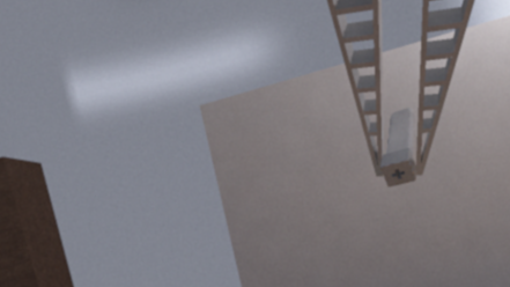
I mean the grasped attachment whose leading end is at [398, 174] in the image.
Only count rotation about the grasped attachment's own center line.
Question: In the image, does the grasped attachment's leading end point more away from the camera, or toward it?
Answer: toward

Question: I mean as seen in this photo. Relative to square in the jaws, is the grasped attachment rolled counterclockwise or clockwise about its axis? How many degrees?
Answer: 16 degrees counterclockwise

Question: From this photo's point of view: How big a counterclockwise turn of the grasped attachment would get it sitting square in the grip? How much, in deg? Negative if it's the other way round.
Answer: -16
